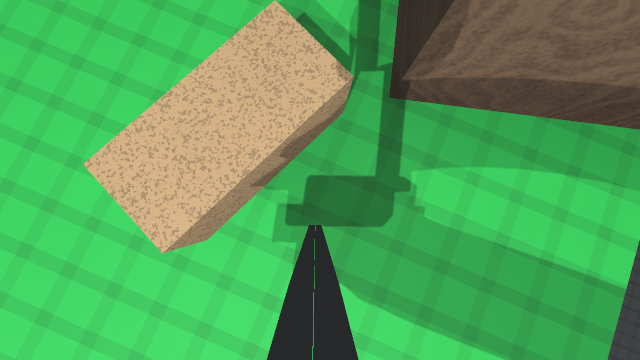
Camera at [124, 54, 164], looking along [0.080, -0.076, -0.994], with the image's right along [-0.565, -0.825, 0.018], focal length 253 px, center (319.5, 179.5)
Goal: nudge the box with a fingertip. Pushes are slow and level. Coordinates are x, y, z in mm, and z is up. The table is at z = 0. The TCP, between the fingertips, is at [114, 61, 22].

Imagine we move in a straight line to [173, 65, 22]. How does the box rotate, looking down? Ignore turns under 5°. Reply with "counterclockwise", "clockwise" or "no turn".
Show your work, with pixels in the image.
The push goes from [315, 229] to [250, 147].
In the image, it goes mostly up.
The center of mass is at [237, 133].
The push's line passes through the center of mass.
Pushing up, through the center of mass, slides it with almost no turn.
Answer: no turn
